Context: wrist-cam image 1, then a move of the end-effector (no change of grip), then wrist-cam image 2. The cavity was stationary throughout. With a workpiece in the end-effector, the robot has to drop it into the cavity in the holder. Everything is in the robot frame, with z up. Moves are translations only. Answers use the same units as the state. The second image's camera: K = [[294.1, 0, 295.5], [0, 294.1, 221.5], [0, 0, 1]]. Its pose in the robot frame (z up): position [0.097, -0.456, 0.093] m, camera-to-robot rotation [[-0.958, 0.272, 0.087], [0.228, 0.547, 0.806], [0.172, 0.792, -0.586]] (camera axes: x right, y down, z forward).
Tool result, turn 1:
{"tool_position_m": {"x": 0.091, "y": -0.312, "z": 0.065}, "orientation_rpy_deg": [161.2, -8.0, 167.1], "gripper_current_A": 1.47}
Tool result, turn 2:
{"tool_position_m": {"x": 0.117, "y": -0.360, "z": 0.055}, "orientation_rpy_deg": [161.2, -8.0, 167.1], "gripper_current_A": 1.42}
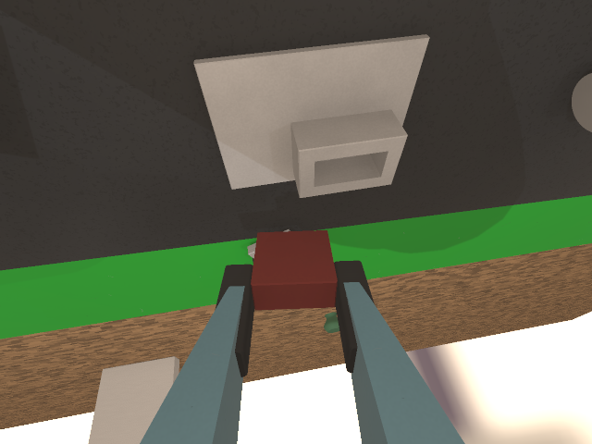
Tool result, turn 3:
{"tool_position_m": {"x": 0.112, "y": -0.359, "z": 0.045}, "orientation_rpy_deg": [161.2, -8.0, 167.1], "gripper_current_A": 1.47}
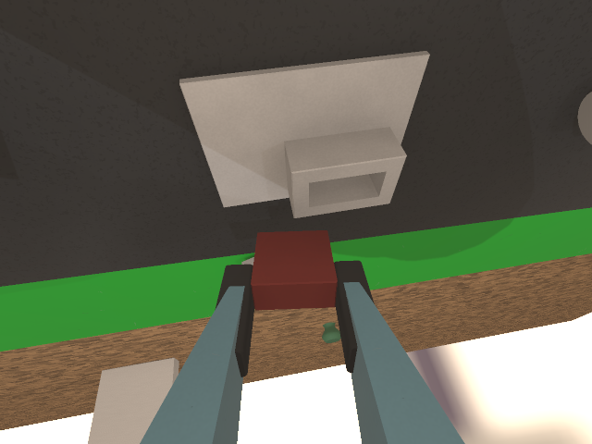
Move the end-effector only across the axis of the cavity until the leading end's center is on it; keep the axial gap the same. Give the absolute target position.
{"x": 0.086, "y": -0.374, "z": 0.045}

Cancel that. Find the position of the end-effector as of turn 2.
{"x": 0.117, "y": -0.360, "z": 0.055}
